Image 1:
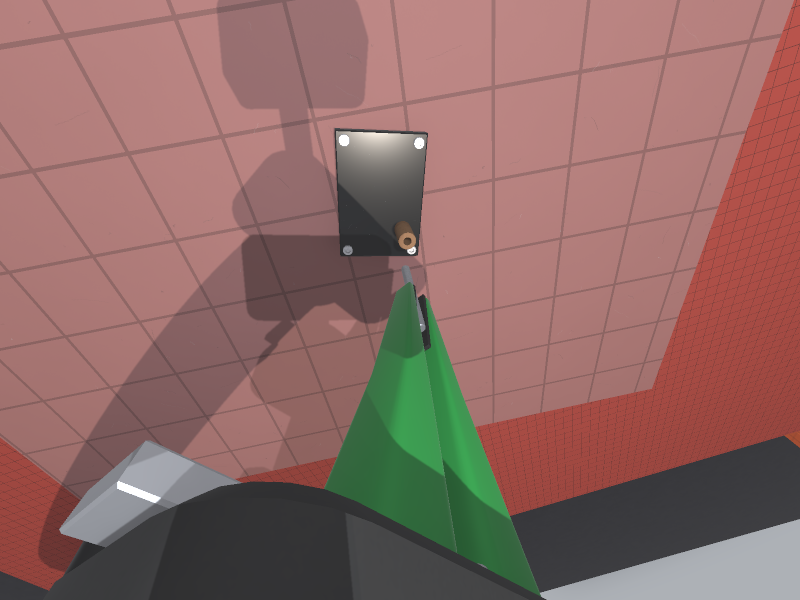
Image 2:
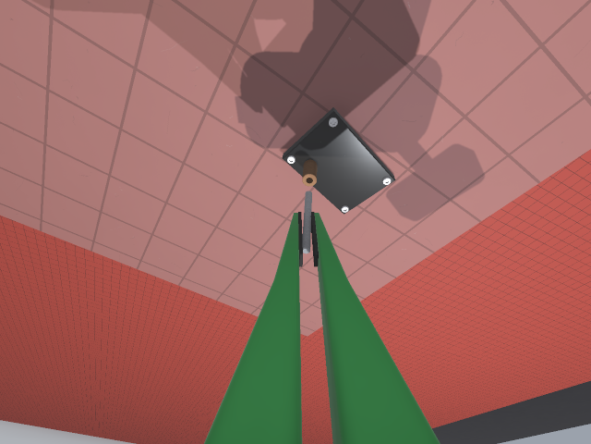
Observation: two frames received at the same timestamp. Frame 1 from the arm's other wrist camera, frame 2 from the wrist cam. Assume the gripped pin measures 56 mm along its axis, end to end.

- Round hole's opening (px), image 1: [407, 241]
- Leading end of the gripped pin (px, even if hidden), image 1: [405, 268]
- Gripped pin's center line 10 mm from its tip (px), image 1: [407, 276]
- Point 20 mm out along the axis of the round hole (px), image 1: [412, 254]
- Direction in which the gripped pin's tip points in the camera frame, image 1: [-0.11, -0.54, 0.83]
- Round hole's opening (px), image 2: [309, 180]
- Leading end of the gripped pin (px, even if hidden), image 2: [308, 193]
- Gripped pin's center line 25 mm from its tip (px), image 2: [307, 215]
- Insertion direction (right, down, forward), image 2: [0.07, -0.65, 0.76]
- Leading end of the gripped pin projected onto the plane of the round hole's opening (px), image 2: [309, 172]
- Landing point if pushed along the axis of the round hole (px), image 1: [398, 249]

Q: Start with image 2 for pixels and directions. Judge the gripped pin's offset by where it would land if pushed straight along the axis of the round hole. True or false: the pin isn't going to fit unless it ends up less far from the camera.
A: False

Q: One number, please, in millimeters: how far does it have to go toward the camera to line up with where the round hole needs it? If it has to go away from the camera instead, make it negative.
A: -7.5 mm
